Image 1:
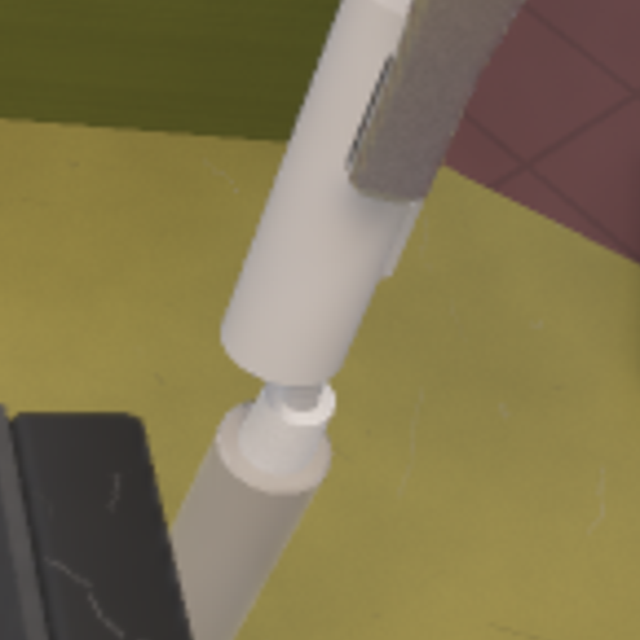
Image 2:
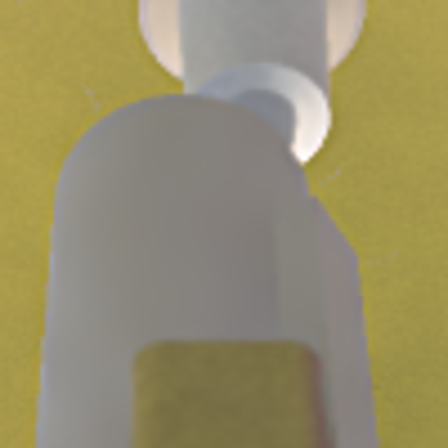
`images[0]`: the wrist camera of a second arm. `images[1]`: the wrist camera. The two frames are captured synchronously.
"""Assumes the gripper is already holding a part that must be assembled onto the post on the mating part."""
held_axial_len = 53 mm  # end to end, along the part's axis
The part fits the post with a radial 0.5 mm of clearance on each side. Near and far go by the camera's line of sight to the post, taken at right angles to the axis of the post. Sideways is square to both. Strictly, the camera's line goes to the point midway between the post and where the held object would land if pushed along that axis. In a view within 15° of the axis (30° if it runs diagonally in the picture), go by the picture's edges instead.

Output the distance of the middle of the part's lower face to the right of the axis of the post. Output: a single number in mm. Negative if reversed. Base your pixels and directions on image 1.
-5

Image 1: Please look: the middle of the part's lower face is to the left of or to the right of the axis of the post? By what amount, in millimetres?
left, 5 mm

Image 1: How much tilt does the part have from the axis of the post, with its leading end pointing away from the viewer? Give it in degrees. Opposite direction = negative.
-9.9

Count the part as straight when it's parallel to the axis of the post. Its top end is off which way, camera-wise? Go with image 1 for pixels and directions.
Away from the camera.
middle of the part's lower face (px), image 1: x=281, y=344
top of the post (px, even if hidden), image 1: x=316, y=363
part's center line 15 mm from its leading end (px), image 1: x=318, y=252
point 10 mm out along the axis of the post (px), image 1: x=341, y=315
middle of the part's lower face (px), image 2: x=182, y=205
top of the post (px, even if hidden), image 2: x=262, y=198
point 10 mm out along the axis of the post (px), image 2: x=268, y=315
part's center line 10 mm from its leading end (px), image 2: x=182, y=297
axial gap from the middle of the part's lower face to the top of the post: 1 mm
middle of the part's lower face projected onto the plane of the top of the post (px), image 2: x=182, y=190
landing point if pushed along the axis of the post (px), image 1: x=278, y=350

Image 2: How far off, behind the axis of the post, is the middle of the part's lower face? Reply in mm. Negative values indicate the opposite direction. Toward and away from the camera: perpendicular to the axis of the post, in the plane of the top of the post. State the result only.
-1
